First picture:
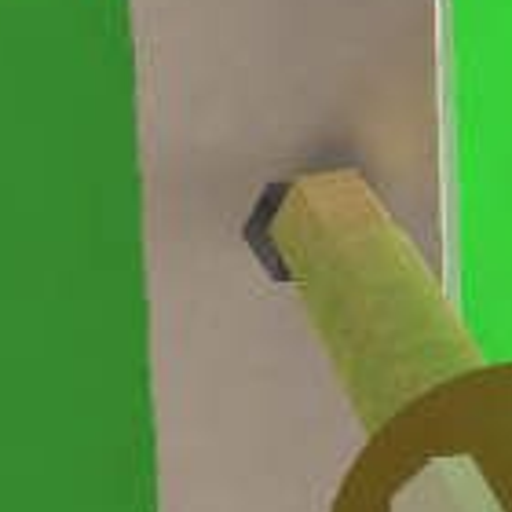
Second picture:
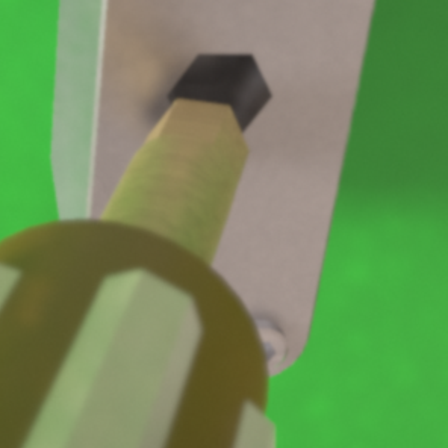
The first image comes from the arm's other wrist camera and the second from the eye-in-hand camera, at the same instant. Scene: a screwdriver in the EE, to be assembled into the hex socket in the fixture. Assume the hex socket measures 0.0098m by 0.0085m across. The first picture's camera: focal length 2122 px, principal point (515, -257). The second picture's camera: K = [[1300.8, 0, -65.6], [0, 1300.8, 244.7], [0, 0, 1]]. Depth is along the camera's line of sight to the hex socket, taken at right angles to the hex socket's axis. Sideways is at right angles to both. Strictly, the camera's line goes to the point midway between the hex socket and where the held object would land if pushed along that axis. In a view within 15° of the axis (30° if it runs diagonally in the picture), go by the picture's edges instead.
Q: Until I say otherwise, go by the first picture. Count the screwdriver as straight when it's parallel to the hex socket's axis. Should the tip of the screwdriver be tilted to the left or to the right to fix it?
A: The tip should be tilted to the right.

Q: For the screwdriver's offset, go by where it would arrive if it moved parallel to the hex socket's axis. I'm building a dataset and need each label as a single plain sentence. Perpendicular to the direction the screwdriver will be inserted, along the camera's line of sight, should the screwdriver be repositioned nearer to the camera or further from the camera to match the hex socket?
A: It should be repositioned further from the camera.

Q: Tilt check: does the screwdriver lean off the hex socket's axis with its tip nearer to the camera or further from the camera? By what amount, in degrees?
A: nearer, 1 degree
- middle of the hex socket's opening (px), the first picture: (302, 231)
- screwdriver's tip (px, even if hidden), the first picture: (324, 216)
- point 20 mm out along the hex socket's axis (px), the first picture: (276, 347)
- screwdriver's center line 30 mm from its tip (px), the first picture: (444, 429)
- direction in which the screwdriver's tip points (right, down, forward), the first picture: [-0.34, -0.26, 0.91]
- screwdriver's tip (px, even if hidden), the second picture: (199, 141)
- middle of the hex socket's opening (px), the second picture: (219, 95)
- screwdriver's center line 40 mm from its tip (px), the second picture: (100, 367)
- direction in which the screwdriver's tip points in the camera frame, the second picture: [0.33, -0.43, 0.84]
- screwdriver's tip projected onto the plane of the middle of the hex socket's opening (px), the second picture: (192, 122)
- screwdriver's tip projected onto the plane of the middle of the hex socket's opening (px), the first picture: (328, 198)

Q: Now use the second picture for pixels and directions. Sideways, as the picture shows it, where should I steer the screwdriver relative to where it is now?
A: Further right

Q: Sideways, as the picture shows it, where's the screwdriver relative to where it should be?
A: Too far left

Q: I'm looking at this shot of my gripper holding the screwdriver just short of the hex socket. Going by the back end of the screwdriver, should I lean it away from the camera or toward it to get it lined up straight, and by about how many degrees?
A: Away from the camera, 13°

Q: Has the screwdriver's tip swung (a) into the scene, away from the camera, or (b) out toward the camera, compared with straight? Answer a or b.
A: a
